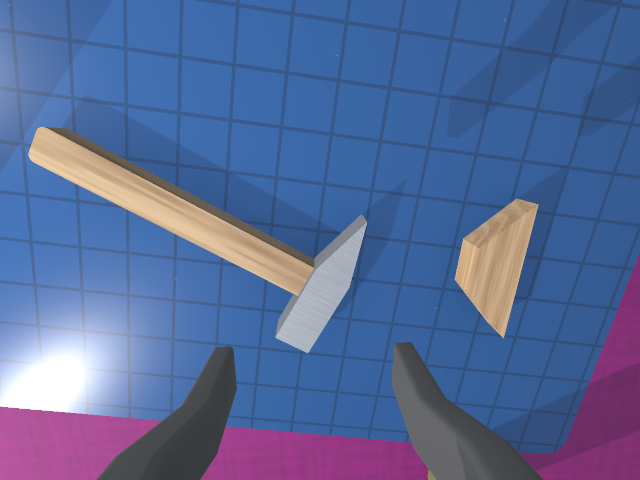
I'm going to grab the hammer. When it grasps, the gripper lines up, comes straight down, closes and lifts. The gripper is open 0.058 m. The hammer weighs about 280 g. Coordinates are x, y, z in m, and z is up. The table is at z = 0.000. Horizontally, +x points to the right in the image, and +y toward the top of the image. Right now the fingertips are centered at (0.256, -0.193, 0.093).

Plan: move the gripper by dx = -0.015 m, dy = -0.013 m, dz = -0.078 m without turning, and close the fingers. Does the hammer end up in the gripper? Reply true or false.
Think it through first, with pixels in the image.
Open fingertips: (238, 306) and (336, 304)
Their height above the table: 0.014 m
Way in: a finger hits the hammer at (338, 294).
Answer: false

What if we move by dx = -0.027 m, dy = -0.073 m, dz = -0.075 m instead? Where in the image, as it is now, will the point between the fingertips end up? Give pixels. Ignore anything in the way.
(271, 394)
